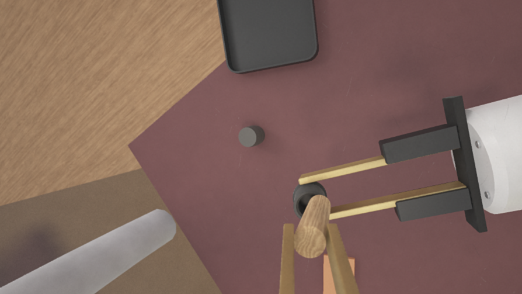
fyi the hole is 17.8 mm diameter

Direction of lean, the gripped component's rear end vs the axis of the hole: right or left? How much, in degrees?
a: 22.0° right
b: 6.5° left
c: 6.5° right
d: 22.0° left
b

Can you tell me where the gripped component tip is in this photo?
(319, 205)

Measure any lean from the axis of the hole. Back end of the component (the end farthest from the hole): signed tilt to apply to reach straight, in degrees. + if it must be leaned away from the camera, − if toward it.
6.3°

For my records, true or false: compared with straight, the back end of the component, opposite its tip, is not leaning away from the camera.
True

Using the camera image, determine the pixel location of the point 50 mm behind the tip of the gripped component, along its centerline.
(312, 230)

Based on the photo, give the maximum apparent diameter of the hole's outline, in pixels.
24 px

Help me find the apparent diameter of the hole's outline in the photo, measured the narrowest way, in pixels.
23 px

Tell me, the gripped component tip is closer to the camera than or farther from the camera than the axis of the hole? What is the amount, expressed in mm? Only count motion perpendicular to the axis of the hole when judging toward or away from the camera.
closer, 1 mm

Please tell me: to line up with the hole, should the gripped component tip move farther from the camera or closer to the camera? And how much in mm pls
farther, 1 mm

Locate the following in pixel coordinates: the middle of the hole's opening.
(310, 206)

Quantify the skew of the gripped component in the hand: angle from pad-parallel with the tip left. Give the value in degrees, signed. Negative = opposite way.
-9.9

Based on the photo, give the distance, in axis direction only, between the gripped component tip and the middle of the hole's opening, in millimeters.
1 mm

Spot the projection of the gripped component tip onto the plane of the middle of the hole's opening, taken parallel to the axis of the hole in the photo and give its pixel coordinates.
(319, 205)

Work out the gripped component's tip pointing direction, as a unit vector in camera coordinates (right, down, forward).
[0.17, -0.11, 0.98]

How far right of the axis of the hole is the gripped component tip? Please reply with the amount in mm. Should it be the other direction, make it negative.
7

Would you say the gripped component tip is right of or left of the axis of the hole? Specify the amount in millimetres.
right, 7 mm
